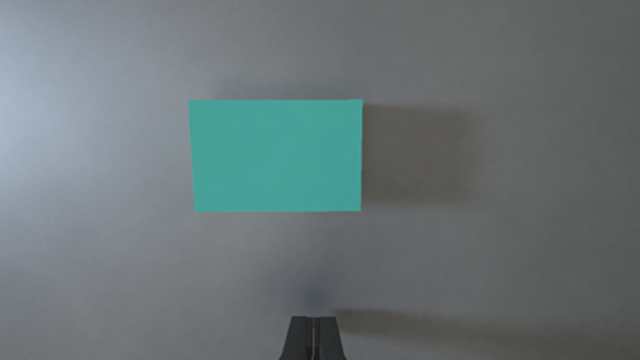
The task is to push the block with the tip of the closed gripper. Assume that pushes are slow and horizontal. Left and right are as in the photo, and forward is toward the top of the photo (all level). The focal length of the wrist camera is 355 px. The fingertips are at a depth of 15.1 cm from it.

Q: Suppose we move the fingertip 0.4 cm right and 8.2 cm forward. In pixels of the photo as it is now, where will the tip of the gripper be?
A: [323, 132]

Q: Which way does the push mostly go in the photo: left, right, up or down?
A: up

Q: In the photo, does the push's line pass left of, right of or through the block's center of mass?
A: Right of it

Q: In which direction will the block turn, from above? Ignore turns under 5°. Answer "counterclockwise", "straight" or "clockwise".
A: counterclockwise

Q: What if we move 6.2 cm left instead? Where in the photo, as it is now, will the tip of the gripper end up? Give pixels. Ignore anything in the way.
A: [167, 328]

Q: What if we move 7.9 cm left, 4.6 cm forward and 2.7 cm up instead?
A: [72, 245]
